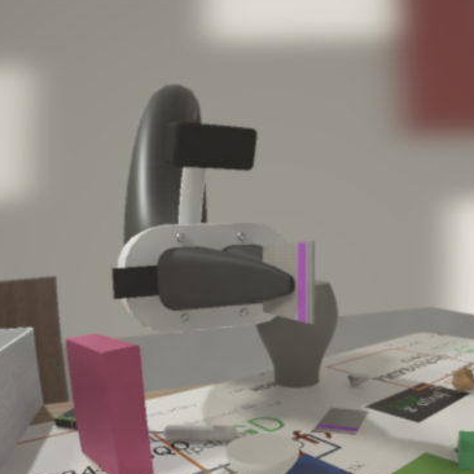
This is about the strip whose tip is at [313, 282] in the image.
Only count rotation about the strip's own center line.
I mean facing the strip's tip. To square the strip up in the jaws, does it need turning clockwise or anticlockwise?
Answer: Anticlockwise

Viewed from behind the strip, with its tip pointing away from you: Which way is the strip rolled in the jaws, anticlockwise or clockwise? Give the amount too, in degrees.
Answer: Anticlockwise, 2.5 degrees
